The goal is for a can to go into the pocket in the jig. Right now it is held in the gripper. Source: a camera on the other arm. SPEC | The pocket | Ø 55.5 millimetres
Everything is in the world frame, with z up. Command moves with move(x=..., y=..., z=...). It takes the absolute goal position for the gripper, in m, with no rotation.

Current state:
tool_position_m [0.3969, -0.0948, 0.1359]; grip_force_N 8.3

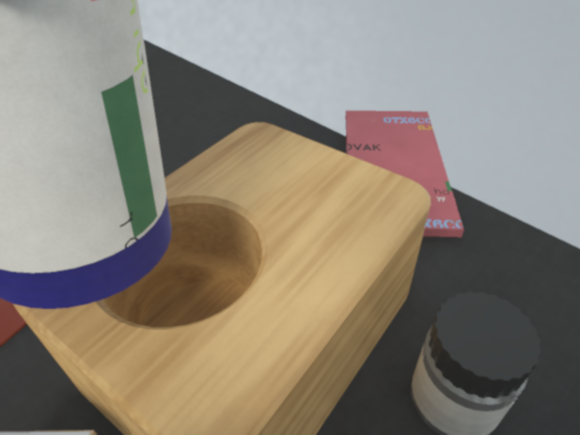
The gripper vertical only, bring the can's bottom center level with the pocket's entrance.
move(x=0.3969, y=-0.0948, z=0.1173)
